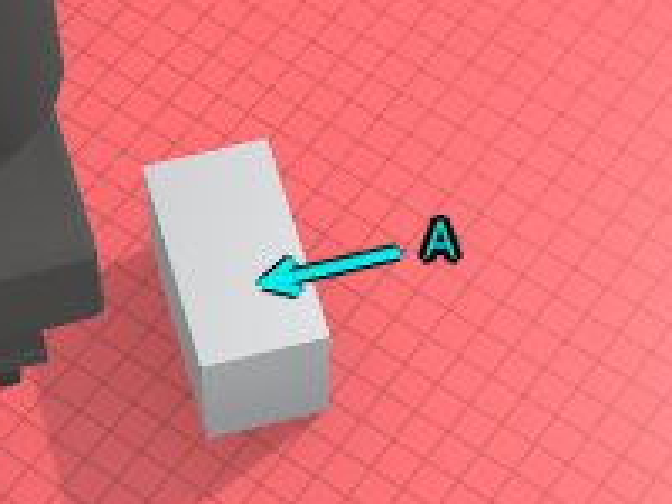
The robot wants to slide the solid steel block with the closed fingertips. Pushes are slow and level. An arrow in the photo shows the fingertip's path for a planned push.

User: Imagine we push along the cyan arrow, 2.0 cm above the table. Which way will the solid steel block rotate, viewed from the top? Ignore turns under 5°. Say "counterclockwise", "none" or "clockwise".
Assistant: none
